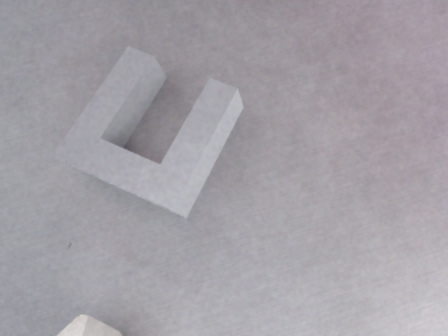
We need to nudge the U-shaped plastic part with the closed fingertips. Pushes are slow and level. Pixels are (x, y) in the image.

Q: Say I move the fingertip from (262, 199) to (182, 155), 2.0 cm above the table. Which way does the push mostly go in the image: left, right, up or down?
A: left

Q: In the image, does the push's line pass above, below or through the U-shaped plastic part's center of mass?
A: Through it

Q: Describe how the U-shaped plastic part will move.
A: It slides along with almost no turn.
